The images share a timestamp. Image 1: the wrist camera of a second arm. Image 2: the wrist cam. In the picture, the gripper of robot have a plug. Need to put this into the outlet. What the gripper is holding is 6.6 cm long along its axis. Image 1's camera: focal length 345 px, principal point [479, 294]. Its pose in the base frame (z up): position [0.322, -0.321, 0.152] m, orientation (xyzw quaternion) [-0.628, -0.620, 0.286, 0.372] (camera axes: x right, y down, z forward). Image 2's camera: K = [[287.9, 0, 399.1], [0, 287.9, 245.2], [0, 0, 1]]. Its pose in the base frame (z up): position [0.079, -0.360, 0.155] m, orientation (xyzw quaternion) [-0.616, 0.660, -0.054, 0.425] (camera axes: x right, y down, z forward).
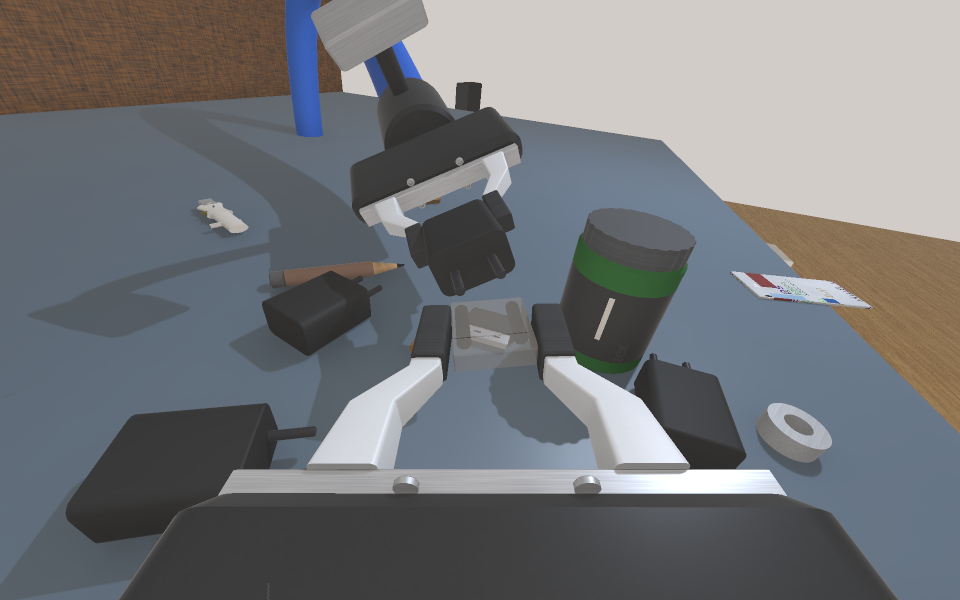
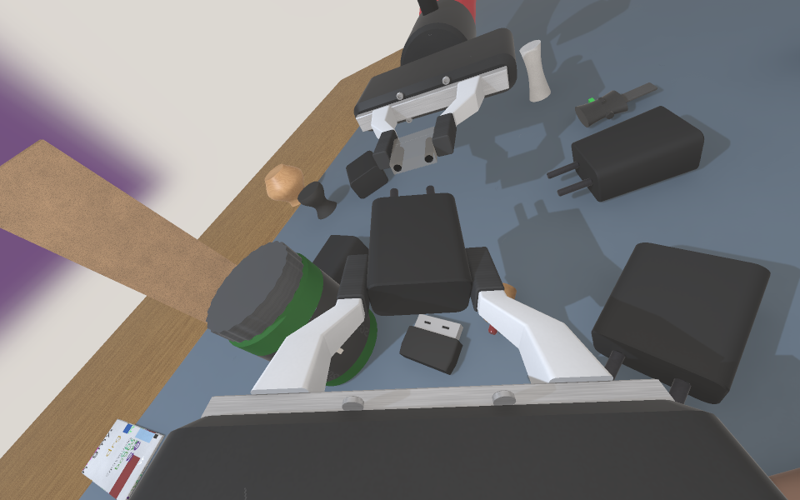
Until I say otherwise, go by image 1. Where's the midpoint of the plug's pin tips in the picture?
[481, 283]
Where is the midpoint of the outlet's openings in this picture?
[486, 308]
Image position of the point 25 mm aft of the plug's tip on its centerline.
[470, 258]
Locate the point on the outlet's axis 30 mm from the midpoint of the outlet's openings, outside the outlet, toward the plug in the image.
[479, 268]
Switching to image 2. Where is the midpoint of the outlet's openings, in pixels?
[412, 163]
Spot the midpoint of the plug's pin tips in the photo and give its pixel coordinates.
[412, 189]
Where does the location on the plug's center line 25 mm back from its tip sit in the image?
[414, 223]
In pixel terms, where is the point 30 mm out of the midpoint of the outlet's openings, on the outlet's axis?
[409, 198]
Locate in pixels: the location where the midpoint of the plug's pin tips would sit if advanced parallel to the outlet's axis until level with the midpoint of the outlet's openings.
[414, 166]
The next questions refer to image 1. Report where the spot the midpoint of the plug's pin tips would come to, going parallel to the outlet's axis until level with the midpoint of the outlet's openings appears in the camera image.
[486, 312]
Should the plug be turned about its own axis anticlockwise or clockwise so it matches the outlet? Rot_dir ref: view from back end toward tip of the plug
anticlockwise
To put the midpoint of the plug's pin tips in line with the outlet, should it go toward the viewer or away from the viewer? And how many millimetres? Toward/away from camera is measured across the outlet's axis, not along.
toward, 2.0 mm
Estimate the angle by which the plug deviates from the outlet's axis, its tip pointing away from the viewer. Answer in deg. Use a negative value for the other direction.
-1
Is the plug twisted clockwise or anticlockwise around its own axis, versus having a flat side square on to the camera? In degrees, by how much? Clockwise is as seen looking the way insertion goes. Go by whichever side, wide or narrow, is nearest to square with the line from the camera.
clockwise, 1°
